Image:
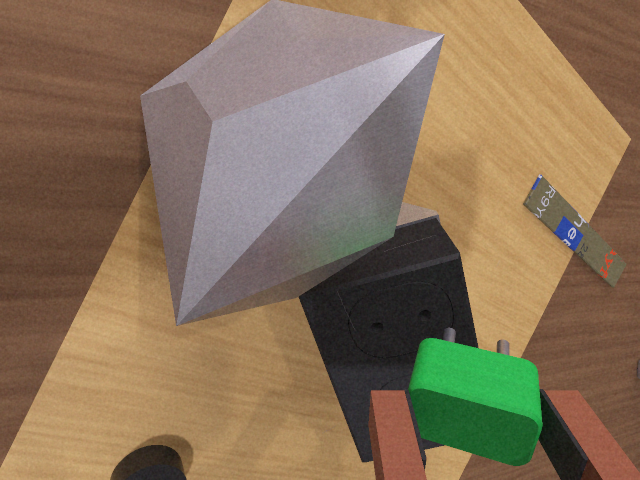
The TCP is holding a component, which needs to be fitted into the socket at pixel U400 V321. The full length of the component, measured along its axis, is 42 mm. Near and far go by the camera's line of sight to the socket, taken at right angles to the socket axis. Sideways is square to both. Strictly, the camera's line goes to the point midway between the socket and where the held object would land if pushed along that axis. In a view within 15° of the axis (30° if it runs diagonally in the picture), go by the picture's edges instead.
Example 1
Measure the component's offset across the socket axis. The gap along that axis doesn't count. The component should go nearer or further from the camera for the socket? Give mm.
Nearer, 13.7 mm.

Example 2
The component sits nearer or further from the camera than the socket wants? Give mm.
Further, 13.7 mm.

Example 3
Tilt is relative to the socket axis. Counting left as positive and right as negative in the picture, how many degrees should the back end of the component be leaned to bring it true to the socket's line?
-21°

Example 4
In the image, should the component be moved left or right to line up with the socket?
Left

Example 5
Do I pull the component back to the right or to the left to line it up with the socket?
left

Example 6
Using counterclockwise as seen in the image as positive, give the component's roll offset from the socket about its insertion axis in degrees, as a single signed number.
-17
